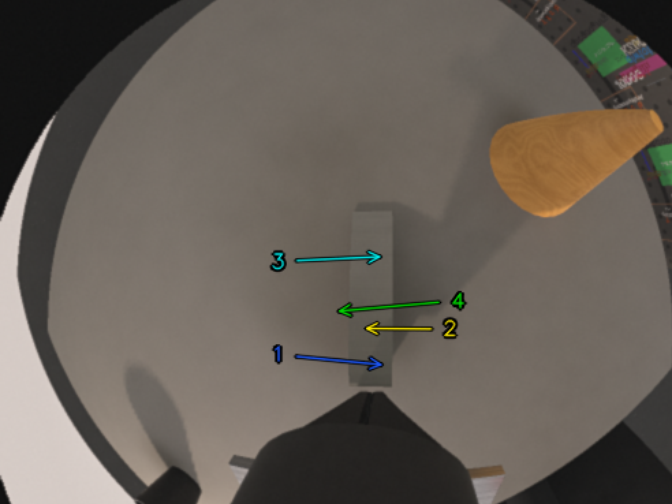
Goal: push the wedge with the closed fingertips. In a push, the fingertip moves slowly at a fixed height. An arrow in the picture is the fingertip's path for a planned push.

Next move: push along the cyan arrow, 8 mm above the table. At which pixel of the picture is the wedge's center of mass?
(372, 313)

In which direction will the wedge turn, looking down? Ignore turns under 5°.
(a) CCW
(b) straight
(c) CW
c
